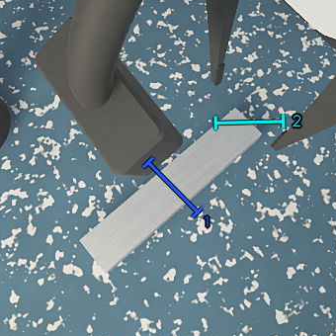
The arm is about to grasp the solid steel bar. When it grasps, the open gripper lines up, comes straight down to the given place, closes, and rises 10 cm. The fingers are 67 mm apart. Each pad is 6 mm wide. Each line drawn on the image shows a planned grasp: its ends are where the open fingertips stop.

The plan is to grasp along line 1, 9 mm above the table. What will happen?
It's held firmly, and lifts cleanly.
